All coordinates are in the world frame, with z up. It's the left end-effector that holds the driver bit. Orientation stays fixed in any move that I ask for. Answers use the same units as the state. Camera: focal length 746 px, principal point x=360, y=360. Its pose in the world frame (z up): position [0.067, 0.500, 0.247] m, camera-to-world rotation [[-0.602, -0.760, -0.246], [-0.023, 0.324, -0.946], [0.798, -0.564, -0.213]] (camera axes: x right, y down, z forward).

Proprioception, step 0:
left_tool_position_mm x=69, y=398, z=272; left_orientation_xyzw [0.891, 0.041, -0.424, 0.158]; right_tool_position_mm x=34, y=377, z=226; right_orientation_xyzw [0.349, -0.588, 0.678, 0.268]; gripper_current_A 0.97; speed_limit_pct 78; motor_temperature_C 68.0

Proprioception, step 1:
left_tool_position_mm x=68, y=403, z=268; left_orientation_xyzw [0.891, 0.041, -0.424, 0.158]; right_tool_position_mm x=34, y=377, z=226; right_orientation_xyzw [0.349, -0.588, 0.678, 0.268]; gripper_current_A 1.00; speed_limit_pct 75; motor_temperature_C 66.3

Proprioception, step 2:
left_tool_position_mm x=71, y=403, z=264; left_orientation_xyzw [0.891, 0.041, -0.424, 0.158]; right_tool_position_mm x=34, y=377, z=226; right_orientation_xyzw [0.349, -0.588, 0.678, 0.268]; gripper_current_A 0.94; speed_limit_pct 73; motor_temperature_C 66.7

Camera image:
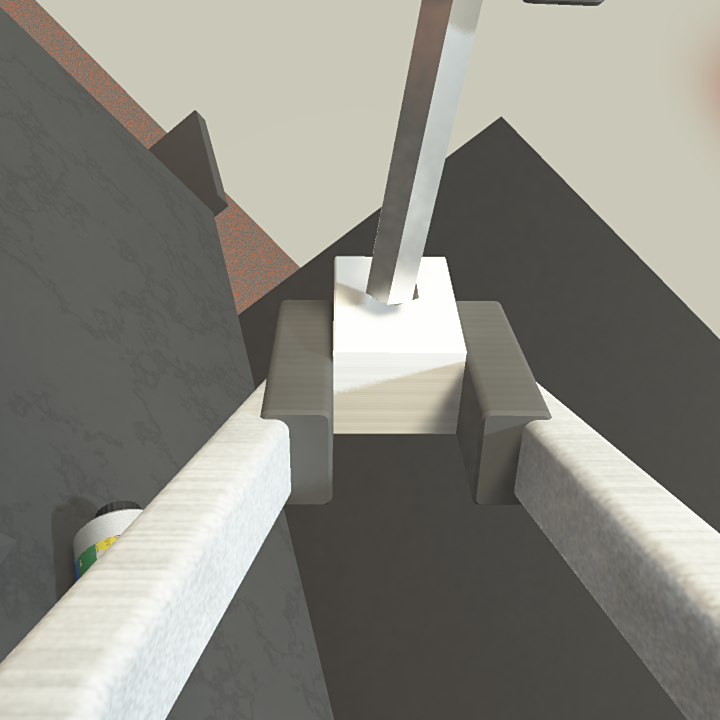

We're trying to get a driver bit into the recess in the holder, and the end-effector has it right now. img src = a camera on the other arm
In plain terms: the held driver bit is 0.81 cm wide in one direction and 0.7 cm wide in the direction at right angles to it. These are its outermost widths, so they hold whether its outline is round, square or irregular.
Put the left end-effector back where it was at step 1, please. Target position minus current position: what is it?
x=-3, y=0, z=4
